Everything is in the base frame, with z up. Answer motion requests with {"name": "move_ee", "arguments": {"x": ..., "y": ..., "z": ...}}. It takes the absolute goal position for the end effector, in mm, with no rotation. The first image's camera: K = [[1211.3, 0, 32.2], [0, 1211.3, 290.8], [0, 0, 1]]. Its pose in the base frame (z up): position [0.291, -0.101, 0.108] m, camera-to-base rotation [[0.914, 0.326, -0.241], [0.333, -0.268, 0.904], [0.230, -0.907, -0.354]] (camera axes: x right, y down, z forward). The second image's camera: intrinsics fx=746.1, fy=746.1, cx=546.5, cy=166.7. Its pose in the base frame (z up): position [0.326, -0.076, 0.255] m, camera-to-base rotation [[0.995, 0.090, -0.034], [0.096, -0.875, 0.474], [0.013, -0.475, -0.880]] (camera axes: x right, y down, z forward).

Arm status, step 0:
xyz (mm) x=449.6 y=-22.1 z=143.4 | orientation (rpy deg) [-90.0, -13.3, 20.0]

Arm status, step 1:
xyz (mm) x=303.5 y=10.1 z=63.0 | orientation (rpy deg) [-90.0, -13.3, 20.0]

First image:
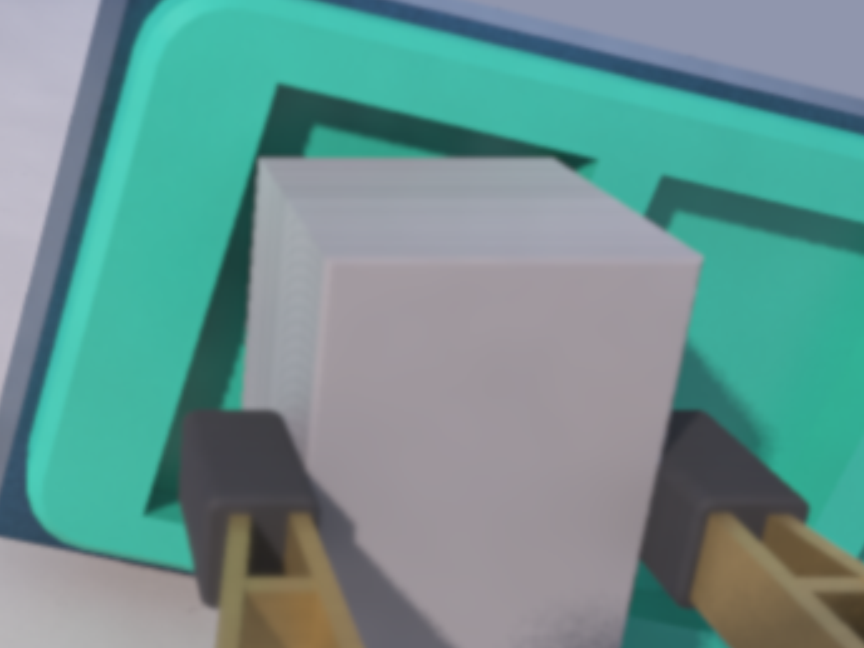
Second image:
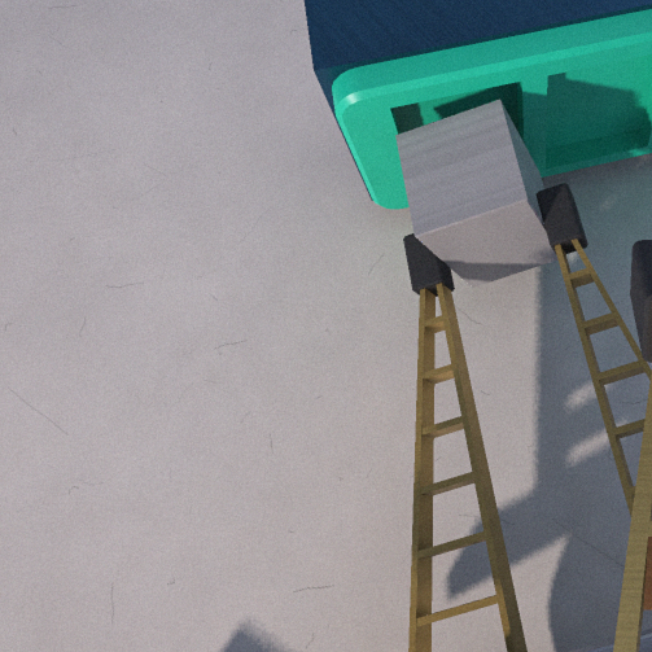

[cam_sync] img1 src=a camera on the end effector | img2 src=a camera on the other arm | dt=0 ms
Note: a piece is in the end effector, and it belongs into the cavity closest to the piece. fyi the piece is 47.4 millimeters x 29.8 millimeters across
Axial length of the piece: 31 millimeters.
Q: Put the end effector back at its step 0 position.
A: {"name": "move_ee", "arguments": {"x": 449.6, "y": -22.1, "z": 143.4}}

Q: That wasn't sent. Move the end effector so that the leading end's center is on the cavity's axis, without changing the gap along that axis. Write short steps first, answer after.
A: Now at x=303.5 y=10.1 z=63.0
Move by x=-1.7 y=-0.6 z=0.3
x: 303.5 - 1.7 = 301.8
y: 10.1 - 0.6 = 9.5
z: 63.0 + 0.3 = 63.3
=> {"name": "move_ee", "arguments": {"x": 301.8, "y": 9.5, "z": 63.3}}

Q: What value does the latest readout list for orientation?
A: [-90.0, -13.3, 20.0]

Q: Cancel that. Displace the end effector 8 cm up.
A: {"name": "move_ee", "arguments": {"x": 303.5, "y": 10.1, "z": 143.0}}
